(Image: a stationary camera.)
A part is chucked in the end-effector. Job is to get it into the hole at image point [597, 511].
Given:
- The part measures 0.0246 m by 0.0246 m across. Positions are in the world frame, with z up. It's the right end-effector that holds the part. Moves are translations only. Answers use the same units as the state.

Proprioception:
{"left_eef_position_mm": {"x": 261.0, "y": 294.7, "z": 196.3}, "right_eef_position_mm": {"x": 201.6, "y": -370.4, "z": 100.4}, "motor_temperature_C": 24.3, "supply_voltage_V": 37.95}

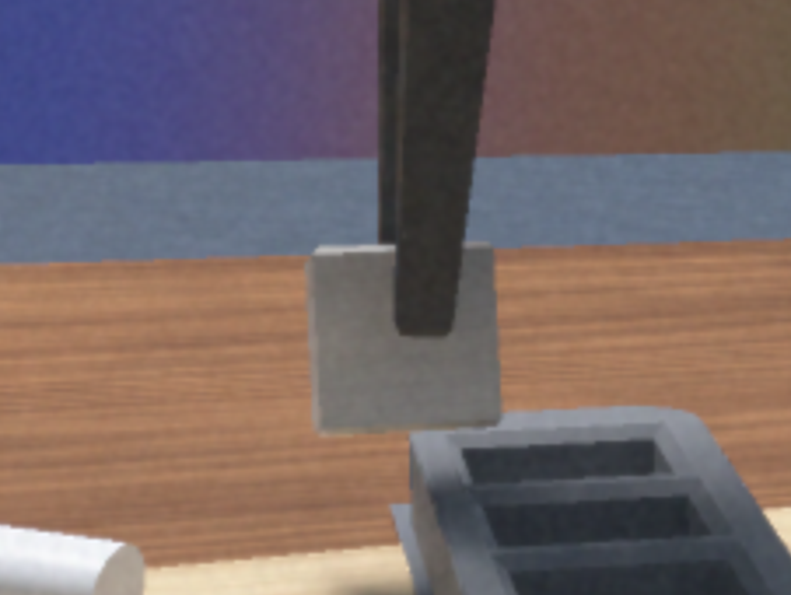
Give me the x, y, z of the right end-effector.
{"x": 201.6, "y": -370.4, "z": 100.4}

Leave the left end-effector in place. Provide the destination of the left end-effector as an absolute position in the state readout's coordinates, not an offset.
{"x": 261.0, "y": 294.7, "z": 196.3}
